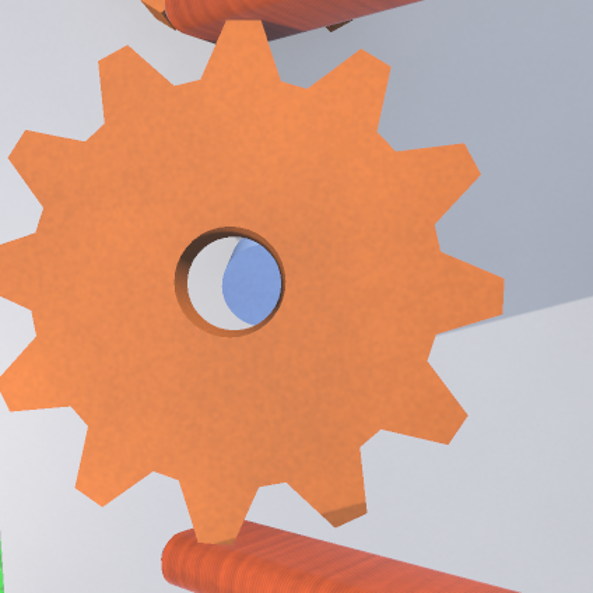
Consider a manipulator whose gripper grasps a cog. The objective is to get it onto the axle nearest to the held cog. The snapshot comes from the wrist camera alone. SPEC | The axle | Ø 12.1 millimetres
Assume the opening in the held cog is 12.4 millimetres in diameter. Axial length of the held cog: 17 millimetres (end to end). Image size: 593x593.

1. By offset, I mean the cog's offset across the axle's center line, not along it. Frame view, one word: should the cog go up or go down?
down

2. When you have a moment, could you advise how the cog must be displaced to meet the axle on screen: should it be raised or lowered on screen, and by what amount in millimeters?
Lowered, 2.0 mm

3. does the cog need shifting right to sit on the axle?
yes

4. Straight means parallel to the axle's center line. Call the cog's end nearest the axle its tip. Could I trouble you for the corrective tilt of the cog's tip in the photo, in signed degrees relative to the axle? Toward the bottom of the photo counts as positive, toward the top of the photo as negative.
-9°

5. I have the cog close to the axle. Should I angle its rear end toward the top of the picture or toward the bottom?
Bottom
